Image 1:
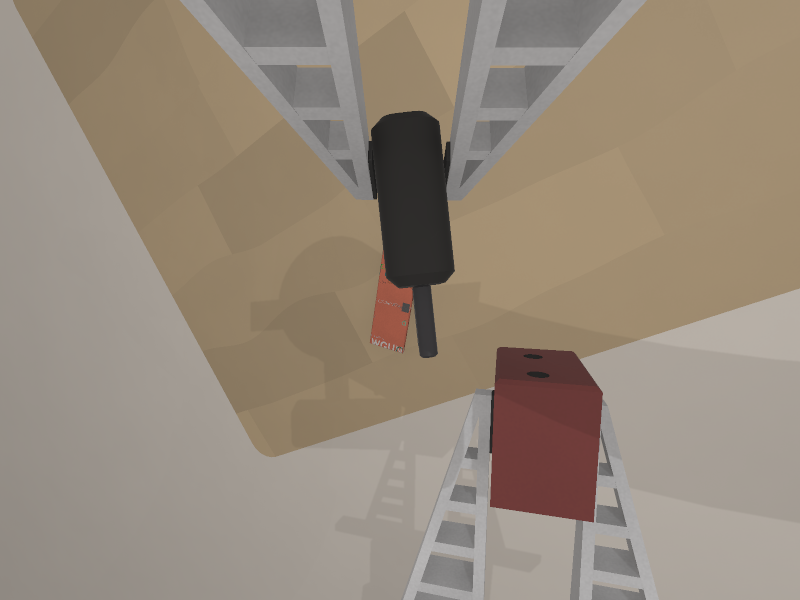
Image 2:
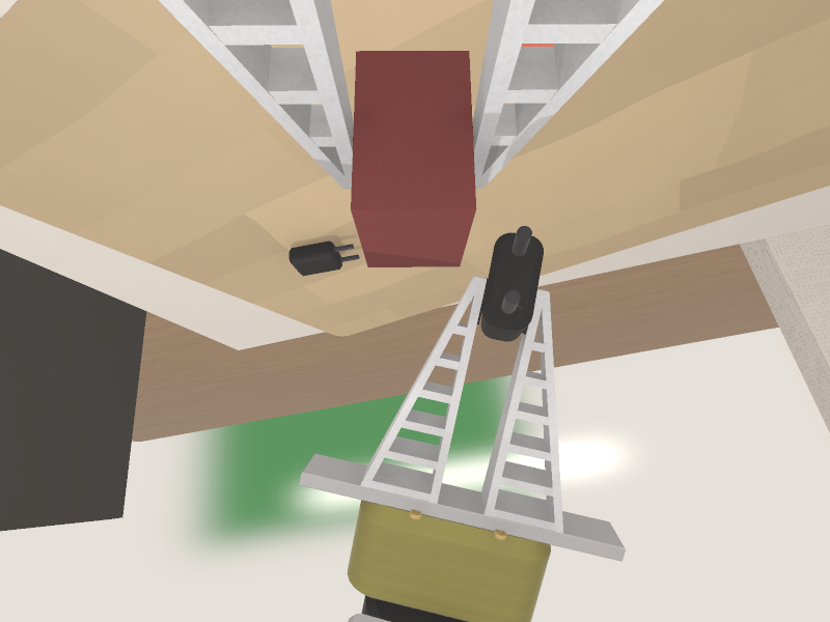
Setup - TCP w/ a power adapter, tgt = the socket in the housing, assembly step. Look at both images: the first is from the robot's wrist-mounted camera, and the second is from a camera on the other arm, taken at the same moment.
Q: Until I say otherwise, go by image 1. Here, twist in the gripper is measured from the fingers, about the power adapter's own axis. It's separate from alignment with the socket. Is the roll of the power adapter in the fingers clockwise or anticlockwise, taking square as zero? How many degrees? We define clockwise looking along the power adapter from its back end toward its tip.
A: 0°
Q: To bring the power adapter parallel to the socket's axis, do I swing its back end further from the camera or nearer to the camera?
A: nearer
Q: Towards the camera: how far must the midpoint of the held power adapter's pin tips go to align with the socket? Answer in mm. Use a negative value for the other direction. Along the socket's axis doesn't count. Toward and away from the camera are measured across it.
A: -12.6
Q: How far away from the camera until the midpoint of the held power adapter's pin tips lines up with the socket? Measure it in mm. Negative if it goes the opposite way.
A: 12.6
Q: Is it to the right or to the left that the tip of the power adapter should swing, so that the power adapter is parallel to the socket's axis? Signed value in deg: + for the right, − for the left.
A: -8
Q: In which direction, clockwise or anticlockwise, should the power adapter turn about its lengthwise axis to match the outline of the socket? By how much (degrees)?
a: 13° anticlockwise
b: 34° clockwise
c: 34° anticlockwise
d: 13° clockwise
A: d
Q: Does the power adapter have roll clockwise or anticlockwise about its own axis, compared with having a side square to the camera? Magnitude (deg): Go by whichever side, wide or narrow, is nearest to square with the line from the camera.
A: anticlockwise, 2°
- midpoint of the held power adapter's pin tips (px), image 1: (427, 351)
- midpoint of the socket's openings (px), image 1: (535, 364)
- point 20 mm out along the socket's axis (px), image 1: (539, 293)
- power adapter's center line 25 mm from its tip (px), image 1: (417, 255)
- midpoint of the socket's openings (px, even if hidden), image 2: (419, 211)
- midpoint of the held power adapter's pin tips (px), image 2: (518, 264)
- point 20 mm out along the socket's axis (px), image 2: (418, 240)
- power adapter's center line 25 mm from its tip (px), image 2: (511, 284)
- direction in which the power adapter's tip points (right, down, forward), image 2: [-0.14, -0.17, -0.98]
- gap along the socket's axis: 5.2 mm
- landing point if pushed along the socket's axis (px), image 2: (523, 257)
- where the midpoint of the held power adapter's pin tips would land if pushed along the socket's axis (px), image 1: (426, 370)
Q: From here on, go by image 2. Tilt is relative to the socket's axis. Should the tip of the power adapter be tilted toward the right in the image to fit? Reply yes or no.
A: yes
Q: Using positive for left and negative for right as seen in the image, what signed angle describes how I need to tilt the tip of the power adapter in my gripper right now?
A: -6°
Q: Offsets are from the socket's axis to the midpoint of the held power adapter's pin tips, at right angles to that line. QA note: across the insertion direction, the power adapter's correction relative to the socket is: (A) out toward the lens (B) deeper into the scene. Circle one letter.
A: B
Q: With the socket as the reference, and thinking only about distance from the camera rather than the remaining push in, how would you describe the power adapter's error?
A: Closer to the camera than the target
